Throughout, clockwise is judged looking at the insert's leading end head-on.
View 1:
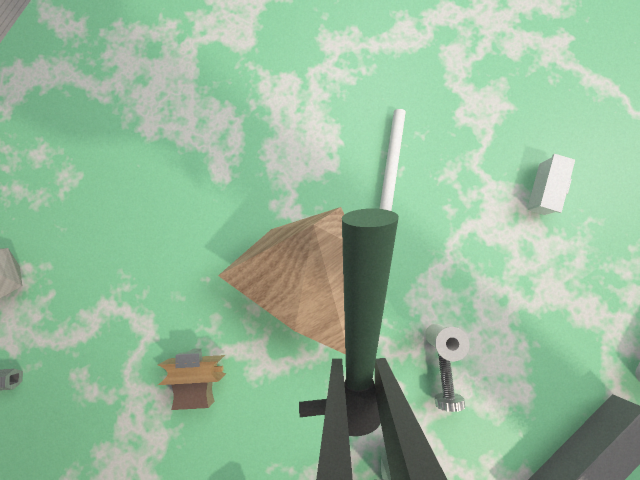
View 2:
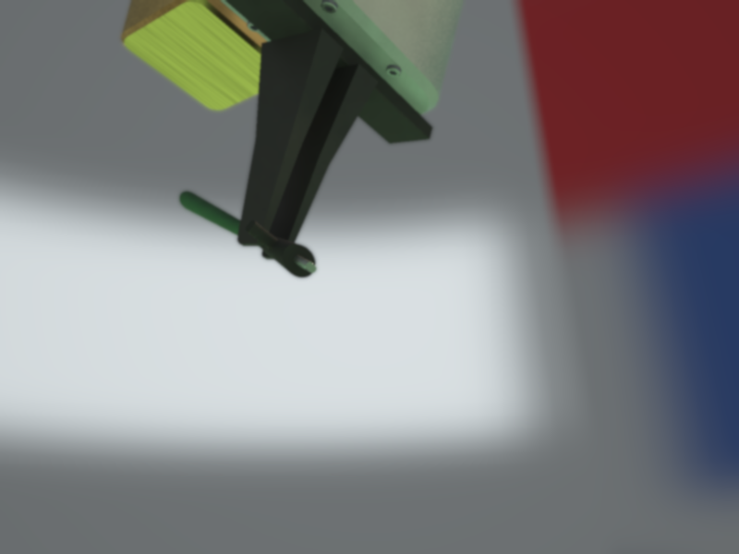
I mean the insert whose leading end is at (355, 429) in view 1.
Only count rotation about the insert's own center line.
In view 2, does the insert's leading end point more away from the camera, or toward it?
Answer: Toward
